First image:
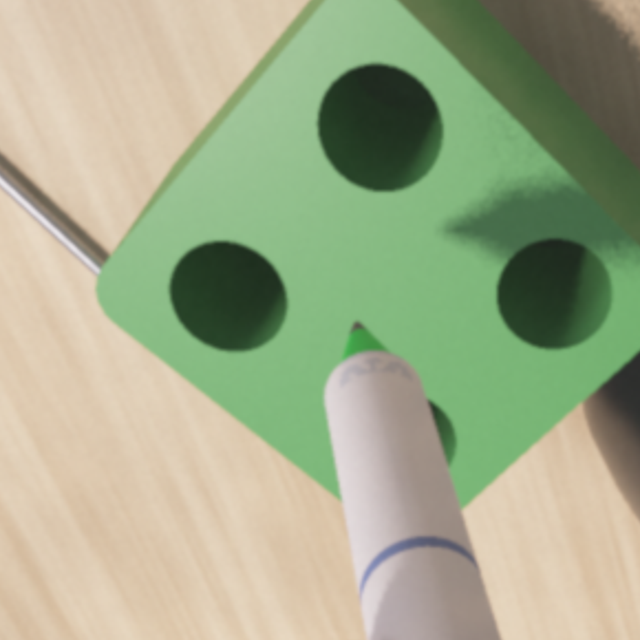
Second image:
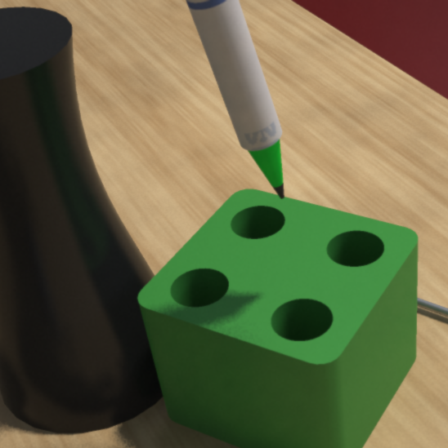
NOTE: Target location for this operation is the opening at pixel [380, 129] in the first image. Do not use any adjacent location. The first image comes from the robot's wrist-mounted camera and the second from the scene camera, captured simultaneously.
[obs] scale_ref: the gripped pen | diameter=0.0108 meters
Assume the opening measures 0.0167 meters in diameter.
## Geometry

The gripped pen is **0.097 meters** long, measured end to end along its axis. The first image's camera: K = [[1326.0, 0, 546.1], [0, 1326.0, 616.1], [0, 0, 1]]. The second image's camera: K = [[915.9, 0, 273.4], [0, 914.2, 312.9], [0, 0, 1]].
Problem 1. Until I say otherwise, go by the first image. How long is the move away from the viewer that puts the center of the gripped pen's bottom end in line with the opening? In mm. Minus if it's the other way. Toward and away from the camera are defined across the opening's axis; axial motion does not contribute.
-14.8
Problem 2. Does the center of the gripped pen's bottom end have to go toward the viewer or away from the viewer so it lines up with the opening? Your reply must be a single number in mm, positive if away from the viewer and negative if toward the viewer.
-14.8
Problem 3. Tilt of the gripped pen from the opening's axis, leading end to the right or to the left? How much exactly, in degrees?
11° left
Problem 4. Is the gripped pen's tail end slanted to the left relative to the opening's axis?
no
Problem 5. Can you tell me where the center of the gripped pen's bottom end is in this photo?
(357, 325)
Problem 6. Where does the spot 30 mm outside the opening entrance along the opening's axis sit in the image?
(359, 202)
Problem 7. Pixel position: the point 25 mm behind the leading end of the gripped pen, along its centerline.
(380, 421)
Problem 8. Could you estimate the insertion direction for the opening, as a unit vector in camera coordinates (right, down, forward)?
[-0.02, -0.58, 0.82]
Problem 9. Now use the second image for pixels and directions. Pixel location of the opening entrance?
(301, 319)
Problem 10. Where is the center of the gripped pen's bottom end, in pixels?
(282, 197)
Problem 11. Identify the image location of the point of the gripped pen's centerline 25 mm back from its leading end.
(253, 117)
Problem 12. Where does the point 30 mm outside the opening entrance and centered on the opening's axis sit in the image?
(293, 230)
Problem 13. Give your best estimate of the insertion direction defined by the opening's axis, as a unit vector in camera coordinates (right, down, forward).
[0.09, 0.73, 0.67]
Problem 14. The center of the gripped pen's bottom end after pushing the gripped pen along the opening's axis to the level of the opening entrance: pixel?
(291, 283)
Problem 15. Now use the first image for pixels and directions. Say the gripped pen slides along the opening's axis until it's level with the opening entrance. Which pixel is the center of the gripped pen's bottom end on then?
(377, 240)
